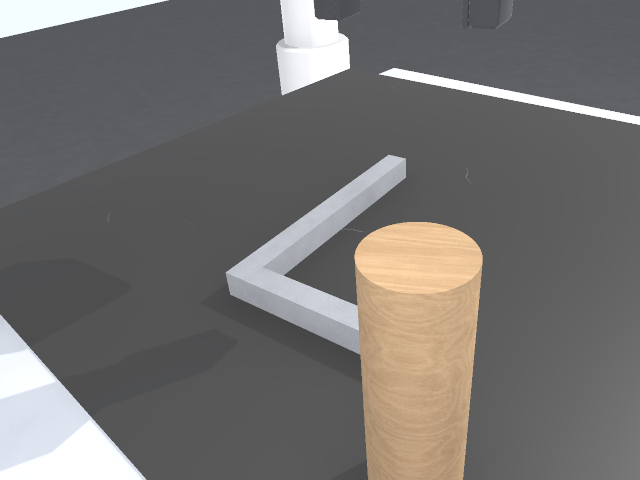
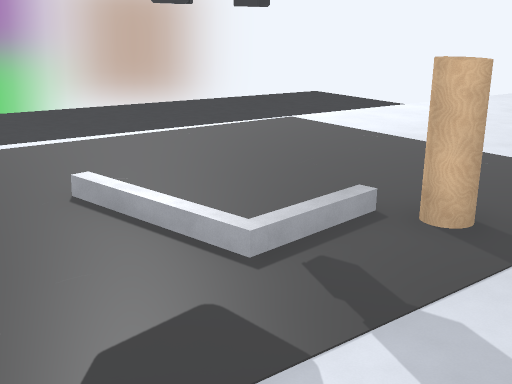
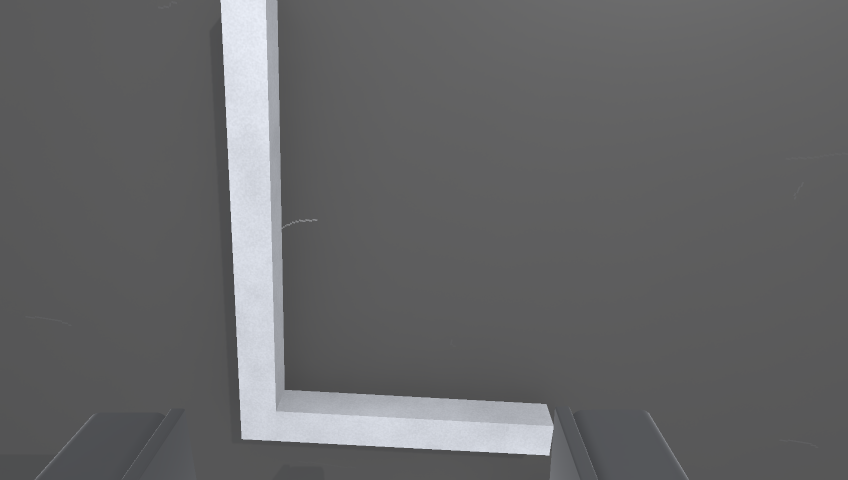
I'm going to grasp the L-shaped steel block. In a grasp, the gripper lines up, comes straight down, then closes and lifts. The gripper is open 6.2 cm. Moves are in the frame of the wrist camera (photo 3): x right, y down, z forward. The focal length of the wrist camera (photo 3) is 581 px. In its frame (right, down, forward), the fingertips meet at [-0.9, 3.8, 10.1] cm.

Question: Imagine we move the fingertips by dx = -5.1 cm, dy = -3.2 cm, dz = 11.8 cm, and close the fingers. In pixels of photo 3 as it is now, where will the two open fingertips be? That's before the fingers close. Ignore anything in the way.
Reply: [182, 256] and [346, 255]

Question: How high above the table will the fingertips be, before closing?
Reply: 0.9 cm

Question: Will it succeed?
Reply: Yes.
